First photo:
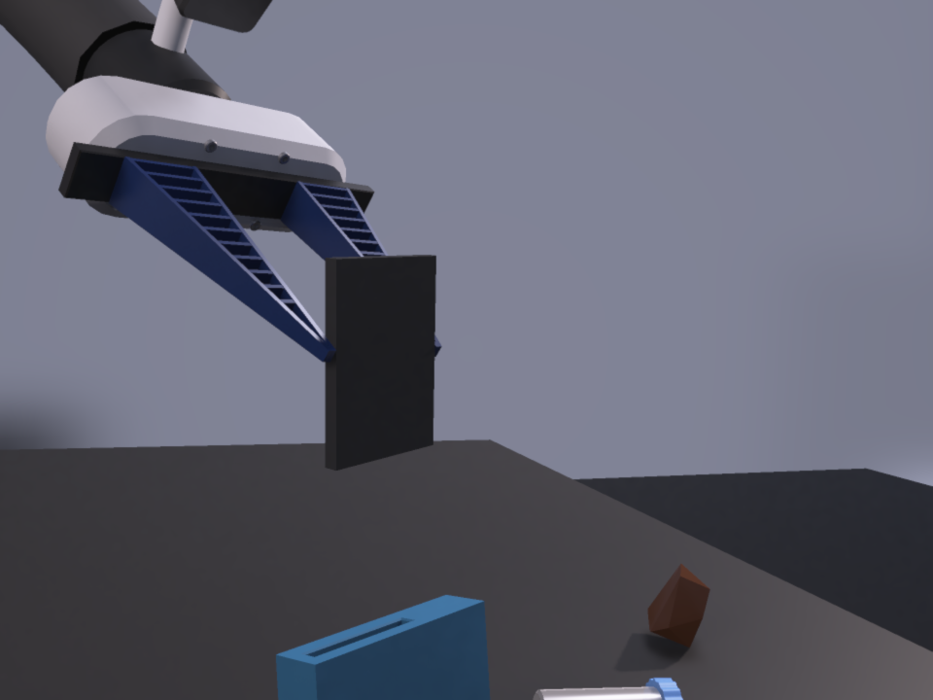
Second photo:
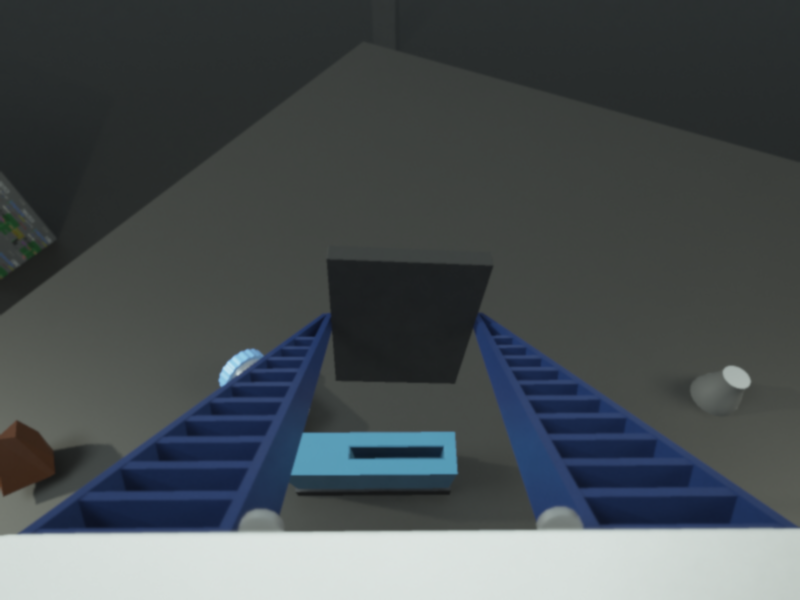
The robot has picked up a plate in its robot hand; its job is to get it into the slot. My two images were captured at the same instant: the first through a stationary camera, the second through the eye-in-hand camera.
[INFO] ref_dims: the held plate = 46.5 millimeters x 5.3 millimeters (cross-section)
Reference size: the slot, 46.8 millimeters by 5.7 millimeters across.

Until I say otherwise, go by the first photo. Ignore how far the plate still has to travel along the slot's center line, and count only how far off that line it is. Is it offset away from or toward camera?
Toward
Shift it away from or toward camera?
Away
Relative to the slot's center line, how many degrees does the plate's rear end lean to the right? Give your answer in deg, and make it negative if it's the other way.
4
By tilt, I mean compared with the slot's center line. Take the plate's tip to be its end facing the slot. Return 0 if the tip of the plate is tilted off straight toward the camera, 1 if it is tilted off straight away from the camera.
1
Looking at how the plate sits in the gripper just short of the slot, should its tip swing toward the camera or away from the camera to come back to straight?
Its tip should swing 10° toward the camera.
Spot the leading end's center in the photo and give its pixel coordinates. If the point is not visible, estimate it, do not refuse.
(381, 456)
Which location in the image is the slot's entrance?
(360, 636)
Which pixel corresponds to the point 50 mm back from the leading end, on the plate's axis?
(383, 310)
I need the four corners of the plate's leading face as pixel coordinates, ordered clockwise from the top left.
(325, 467), (422, 442), (433, 445), (336, 471)
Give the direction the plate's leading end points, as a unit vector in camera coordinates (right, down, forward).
[-0.02, 0.99, 0.15]
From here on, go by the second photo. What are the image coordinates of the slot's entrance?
(397, 452)
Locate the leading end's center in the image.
(395, 376)
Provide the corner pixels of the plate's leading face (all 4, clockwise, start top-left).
(336, 369), (453, 372), (455, 384), (335, 381)
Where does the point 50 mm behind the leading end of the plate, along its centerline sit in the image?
(405, 296)
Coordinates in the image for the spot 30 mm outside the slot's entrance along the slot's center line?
(396, 438)
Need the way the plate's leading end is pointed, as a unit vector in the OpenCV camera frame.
[-0.07, 0.63, 0.78]
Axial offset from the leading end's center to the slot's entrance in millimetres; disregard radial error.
63.8 mm
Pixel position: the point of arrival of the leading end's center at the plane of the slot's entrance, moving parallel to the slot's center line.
(396, 420)
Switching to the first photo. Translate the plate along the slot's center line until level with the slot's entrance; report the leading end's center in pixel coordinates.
(392, 642)
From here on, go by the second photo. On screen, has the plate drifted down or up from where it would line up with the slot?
Up
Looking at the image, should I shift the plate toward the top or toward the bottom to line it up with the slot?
Shift it toward the bottom of the image.
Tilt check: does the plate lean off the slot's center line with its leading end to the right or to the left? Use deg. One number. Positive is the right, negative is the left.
-4
